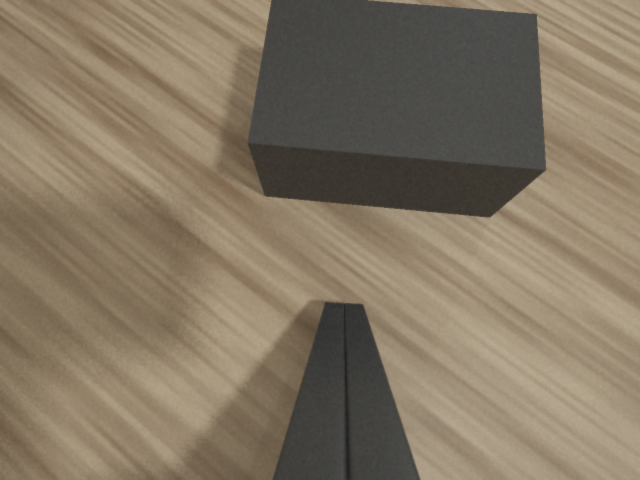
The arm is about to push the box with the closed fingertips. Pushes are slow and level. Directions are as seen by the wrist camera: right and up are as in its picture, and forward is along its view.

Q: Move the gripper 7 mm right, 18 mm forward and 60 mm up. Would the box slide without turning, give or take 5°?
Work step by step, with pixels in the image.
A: The push goes from [342, 313] to [360, 112].
In the image, it goes mostly up.
The center of mass is at [389, 113]. Projected to the push's height, it's at [383, 134].
The push's line passes left of the center of mass.
Pushing up, left of the center of mass, turns it clockwise.
Answer: No
